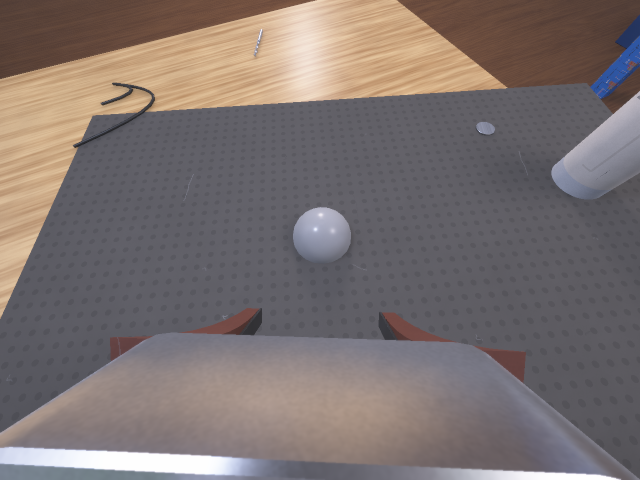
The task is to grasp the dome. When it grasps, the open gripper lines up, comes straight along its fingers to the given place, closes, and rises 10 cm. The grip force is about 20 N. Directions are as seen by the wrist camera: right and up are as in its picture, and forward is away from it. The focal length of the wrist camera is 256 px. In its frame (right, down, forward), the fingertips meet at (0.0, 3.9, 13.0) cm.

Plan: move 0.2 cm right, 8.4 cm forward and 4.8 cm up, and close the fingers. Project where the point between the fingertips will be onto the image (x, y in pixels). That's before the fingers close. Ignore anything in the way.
(322, 228)

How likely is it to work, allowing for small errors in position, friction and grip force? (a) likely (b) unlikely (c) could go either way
b
